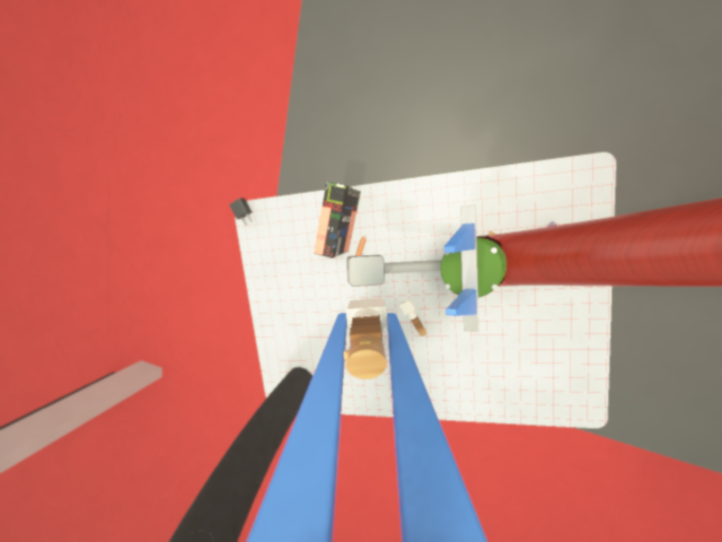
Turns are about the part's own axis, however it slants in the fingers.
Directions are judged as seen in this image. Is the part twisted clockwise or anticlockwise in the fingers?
Anticlockwise
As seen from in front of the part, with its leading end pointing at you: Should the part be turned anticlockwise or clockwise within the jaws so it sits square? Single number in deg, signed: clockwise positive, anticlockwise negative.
-5
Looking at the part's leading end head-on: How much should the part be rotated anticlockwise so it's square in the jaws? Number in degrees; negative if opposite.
5
